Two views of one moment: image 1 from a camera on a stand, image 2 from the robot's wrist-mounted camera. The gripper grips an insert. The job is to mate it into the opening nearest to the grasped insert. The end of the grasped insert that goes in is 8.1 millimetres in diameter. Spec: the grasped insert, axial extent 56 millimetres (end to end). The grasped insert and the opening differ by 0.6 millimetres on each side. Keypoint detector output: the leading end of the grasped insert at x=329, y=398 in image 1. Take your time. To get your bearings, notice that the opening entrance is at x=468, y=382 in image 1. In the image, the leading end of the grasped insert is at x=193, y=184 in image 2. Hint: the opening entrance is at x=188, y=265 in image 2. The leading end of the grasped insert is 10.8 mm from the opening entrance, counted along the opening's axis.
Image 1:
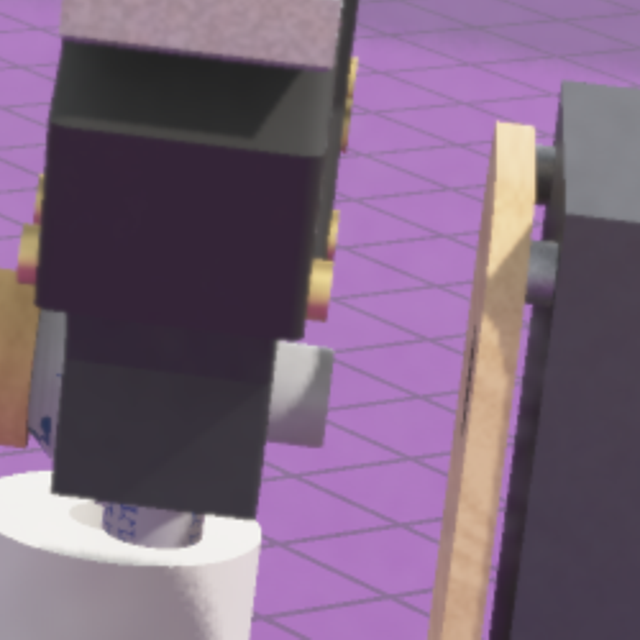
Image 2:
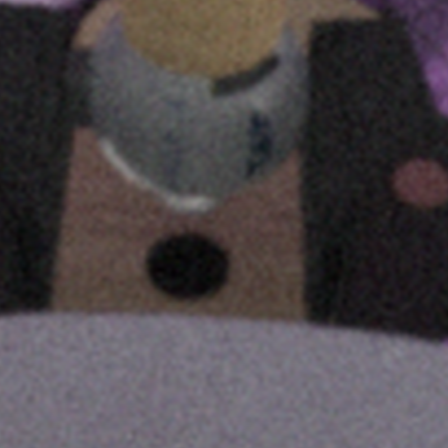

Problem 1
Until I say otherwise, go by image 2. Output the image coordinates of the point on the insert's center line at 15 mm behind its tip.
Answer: x=198, y=85
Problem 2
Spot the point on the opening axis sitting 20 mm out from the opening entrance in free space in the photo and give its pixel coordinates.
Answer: x=194, y=148
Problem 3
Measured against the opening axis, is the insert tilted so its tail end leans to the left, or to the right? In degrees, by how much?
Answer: 0.0°
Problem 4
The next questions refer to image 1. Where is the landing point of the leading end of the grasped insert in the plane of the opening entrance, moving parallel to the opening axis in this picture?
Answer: x=464, y=416
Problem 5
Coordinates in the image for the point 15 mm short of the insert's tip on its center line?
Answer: x=142, y=374
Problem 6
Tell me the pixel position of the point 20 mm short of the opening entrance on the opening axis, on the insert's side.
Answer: x=218, y=350
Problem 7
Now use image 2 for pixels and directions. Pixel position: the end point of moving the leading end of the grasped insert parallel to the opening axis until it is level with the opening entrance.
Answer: x=189, y=244
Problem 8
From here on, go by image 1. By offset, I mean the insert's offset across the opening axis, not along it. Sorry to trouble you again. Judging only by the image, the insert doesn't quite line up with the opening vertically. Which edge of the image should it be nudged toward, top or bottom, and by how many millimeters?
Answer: Top, 3 mm
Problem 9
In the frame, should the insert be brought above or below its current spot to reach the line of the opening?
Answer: Above
